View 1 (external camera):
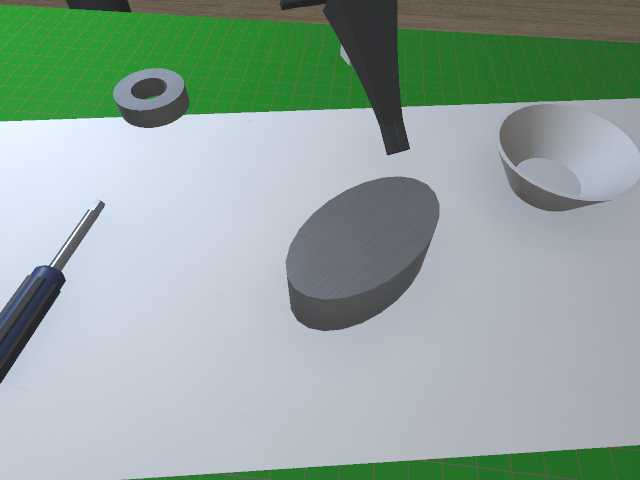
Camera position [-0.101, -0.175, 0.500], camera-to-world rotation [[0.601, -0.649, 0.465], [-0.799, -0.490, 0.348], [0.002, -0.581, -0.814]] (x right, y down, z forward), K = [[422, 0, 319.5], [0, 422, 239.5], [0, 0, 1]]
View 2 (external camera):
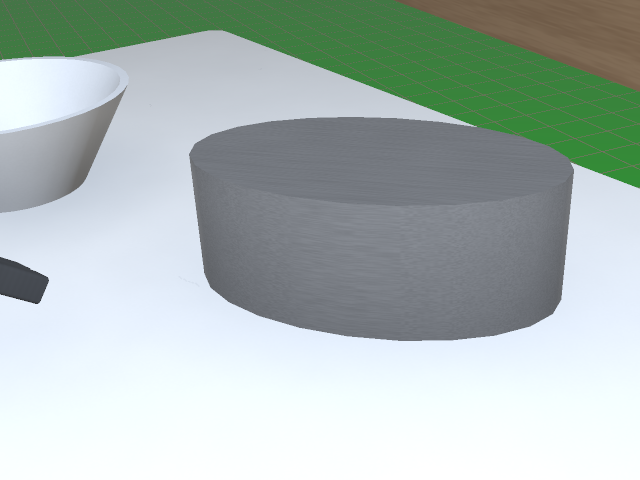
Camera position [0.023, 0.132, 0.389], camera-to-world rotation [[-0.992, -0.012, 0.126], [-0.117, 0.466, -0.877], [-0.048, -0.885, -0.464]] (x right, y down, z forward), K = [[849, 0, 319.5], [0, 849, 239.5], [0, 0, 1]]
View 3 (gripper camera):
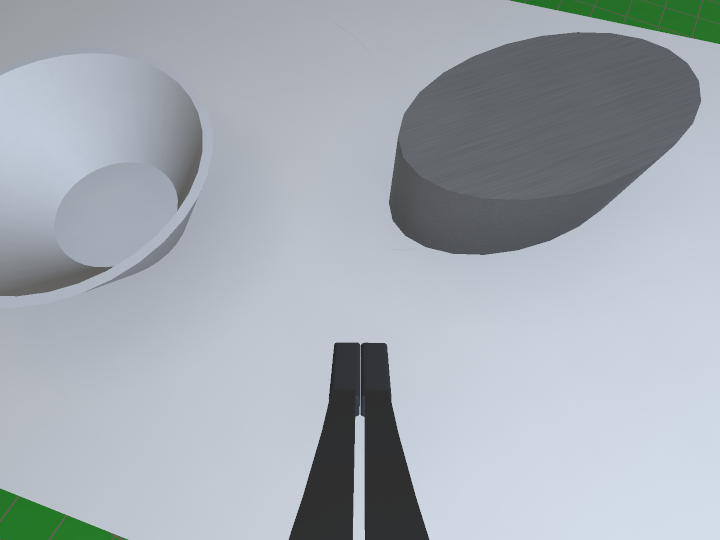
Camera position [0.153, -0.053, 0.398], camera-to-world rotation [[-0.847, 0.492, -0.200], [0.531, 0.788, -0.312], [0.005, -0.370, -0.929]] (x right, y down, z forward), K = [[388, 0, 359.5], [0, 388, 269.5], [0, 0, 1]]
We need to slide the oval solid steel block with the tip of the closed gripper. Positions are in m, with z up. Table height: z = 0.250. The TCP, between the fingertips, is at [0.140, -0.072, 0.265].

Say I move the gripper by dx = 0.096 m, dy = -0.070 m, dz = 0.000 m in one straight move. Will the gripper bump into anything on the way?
No
